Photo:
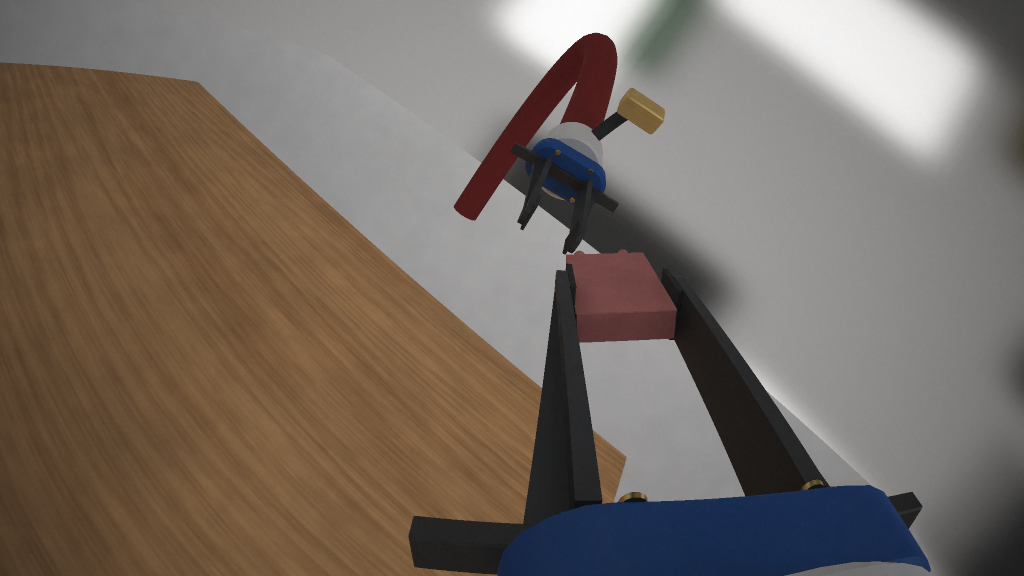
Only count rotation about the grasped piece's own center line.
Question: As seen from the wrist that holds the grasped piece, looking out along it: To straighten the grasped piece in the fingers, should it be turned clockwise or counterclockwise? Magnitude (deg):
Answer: 5° clockwise
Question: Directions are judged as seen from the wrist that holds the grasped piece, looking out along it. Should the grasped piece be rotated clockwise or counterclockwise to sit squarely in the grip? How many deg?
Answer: 5° clockwise
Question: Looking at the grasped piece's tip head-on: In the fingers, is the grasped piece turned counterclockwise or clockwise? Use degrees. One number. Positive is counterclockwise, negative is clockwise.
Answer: -5
